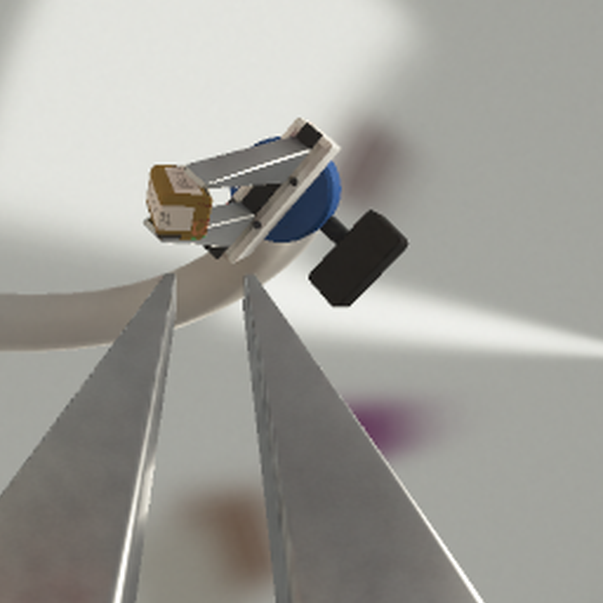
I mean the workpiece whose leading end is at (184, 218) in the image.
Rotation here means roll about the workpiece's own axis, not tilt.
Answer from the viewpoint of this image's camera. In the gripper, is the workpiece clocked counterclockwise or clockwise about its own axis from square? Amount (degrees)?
28.7 degrees counterclockwise
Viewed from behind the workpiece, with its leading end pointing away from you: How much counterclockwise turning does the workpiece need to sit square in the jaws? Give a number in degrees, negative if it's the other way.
28.7
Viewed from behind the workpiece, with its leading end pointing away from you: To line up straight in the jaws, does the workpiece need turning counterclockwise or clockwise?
Counterclockwise
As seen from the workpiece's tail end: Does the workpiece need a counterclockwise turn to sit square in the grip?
Yes
